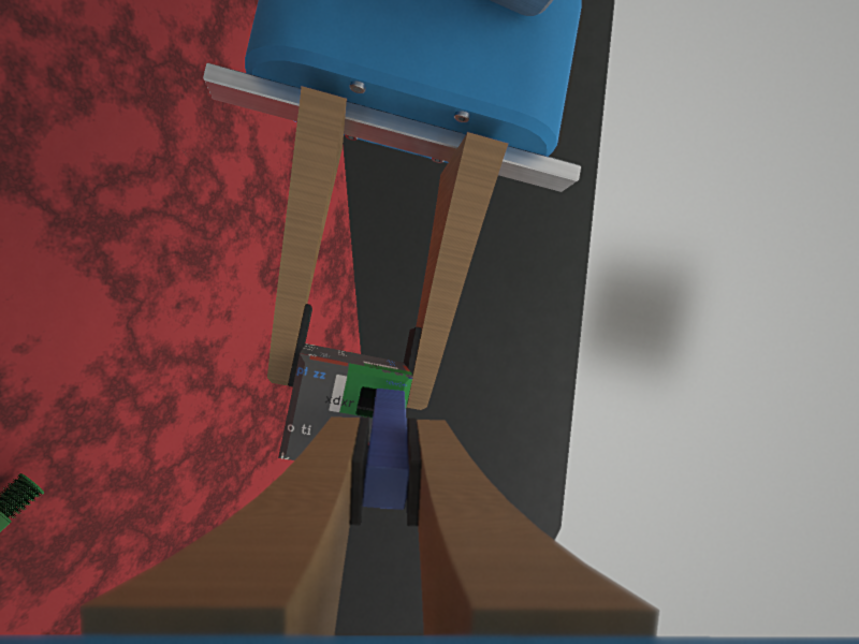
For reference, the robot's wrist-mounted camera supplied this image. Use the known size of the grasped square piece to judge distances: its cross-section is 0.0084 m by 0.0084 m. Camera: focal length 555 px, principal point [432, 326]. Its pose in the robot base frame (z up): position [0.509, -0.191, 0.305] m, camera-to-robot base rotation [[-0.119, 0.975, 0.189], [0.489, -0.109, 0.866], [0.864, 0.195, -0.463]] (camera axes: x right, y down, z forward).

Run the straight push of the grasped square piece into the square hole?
No. Tilt the grasped square piece's tail end 6° right and 3° up in the image, pivoting on its tip. Roll it 6° clockwise, as seen from its tail end. Move the grasped square piece 4.8 mm left. Then push it straight in.
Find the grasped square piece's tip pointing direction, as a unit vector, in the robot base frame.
[0.06, 0.84, -0.54]
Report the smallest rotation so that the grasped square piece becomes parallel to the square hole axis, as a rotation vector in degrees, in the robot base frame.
[-5, -2, -3]
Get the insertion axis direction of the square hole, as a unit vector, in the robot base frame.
[0.12, 0.78, -0.61]
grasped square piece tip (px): [389, 402]
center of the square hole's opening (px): [372, 403]
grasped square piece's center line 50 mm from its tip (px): [386, 469]
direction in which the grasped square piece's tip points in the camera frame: [-0.06, -0.14, 0.99]
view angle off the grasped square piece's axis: 16°
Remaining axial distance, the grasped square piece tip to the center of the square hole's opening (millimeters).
Can't tell exactly when looking along the axis: about 0 to 7 mm. A side view would settle it.
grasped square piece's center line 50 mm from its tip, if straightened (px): [410, 455]
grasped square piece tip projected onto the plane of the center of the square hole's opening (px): [389, 402]
